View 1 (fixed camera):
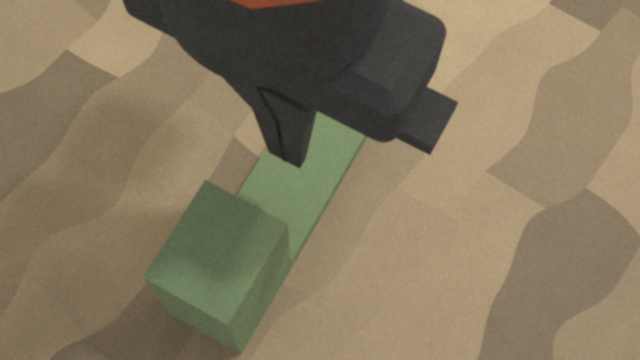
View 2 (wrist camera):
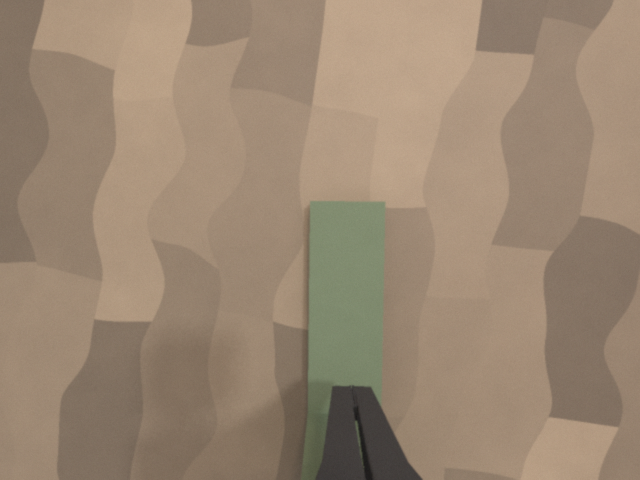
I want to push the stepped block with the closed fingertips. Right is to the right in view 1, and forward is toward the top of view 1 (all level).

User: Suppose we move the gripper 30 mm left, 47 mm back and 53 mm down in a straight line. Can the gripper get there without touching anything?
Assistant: No
